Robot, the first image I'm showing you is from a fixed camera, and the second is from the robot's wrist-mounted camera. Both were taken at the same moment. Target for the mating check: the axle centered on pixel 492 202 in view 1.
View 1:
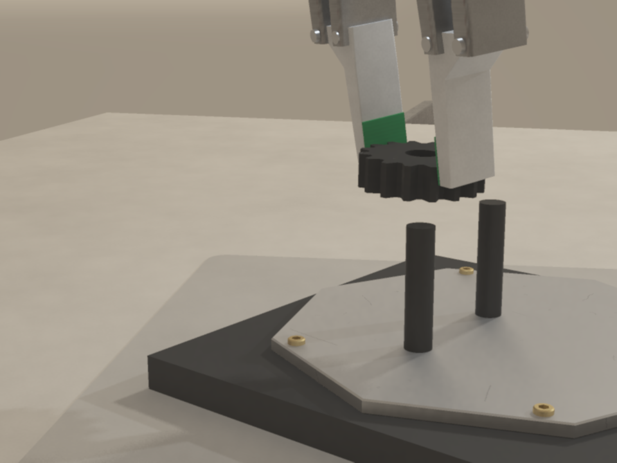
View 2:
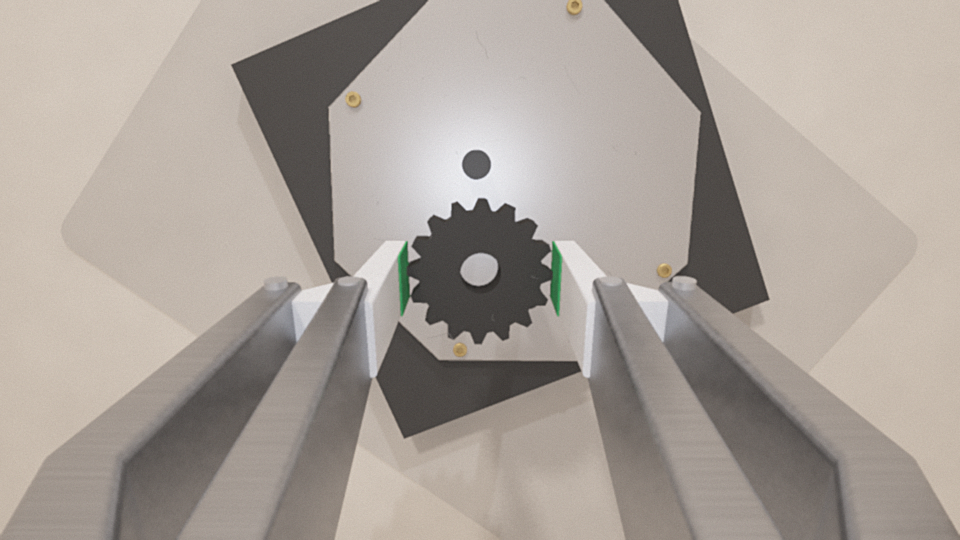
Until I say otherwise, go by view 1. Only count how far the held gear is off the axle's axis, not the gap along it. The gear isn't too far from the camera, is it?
No, it isn't.
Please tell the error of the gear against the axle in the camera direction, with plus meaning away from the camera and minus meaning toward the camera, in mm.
-19 mm
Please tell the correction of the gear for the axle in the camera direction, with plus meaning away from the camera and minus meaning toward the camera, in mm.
+19 mm
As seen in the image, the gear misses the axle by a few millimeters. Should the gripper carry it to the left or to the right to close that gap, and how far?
To the right, 24 mm
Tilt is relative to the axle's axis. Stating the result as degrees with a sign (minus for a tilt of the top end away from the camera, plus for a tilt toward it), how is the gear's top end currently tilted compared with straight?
+2°
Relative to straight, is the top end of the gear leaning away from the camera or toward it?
It leans 2 degrees toward the camera.
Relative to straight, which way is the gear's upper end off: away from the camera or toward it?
Its upper end is off toward the camera.
